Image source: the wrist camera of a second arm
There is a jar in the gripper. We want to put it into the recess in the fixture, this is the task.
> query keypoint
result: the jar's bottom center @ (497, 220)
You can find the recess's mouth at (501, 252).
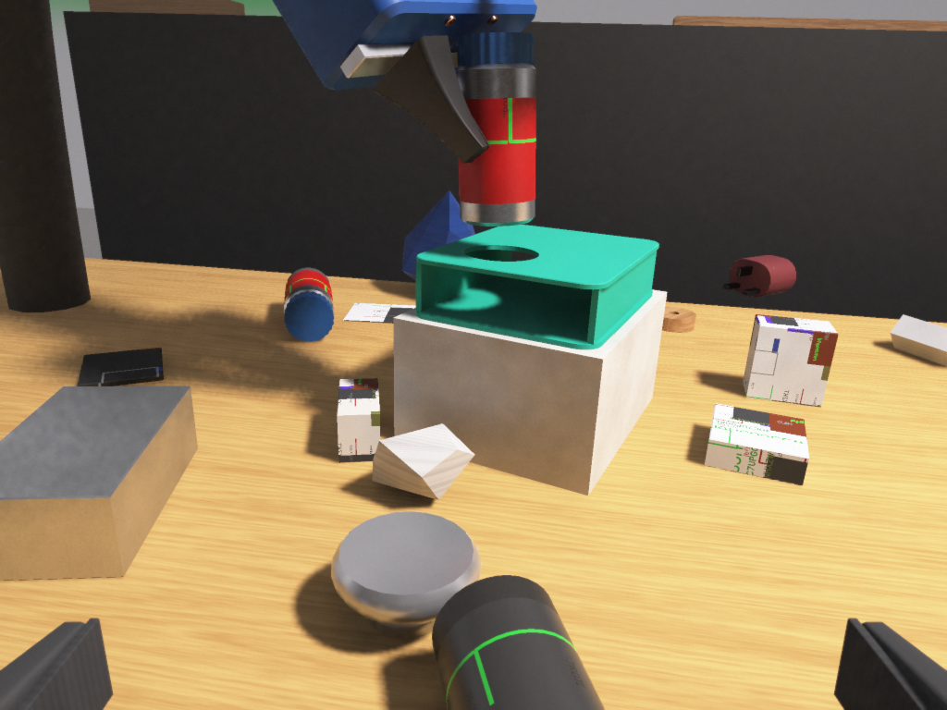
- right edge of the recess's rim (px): (539, 254)
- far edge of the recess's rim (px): (501, 245)
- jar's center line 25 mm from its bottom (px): (496, 167)
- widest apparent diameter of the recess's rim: 76 px
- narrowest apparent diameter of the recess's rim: 16 px
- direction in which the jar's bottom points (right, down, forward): [0.02, 0.94, 0.35]
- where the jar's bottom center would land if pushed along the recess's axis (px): (495, 254)
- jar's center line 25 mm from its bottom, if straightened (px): (500, 167)

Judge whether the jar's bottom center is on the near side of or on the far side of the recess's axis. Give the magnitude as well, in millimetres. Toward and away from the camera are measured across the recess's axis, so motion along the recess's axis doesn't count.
Unclear from this view: probably between 10.0 mm to the near side and 0.0 mm. I'd look again from closer, or from another side.

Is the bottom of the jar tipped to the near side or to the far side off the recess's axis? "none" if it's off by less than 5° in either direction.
none
